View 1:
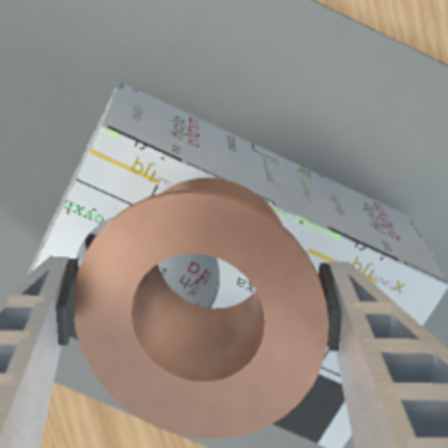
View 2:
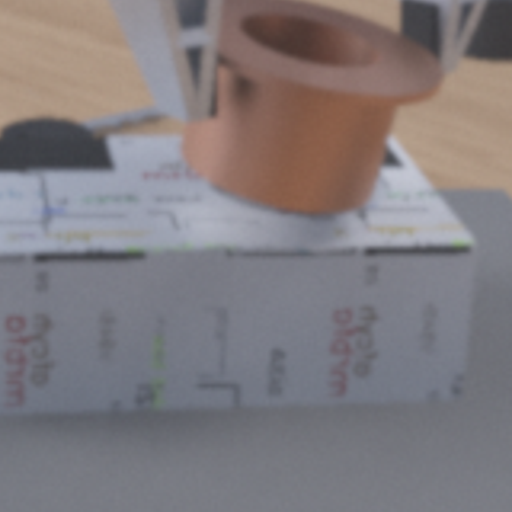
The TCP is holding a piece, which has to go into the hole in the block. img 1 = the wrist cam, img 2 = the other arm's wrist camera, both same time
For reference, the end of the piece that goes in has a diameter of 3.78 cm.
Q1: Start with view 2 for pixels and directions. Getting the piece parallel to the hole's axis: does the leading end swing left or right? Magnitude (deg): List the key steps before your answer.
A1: Leading end at (276,167)
20 mm back along its center line: (301,70)
If it were straight, that would be at (283,67)
The difference has a component of 18.3 px right
At about 5.38 px/mm, that's 18.3 / 5.38 = 3.4 mm
Its tail end leans asin(3.4 / 20) = 10° that way, so its leading end points left
So: right, 10 deg
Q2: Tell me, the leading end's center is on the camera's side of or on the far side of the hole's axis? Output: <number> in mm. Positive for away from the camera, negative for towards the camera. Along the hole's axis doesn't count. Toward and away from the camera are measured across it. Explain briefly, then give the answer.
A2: View 2: leading end at (276,167), hole at (296,178)
View 1: leading end at (211,254), hole at (146,276)
Let g be the gap along the axis, d the offset away from view 2's camera, and s the offset to the right in view 2
s ≈ -4.1 mm
In view 2 it looks 1.9 mm out along the axis: 0.93 g + 0.37 d = 1.9
In view 1 it looks 14.5 mm across the axis (right is positive): -0.53 d - 0.85 s = 14.5
Solving: g = 10.3 mm, d = -20.8 mm
So: -20.8
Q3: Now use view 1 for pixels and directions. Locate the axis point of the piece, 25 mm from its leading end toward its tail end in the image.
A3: (197,314)
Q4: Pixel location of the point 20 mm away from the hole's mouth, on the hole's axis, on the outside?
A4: (139,331)
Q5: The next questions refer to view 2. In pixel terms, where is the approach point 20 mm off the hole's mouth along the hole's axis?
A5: (302,86)
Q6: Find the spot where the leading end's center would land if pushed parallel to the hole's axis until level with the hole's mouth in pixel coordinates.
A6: (273,217)
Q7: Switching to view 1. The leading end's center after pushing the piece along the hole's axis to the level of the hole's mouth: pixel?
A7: (210,230)
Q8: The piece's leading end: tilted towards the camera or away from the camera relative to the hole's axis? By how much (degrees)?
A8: away, 6 deg
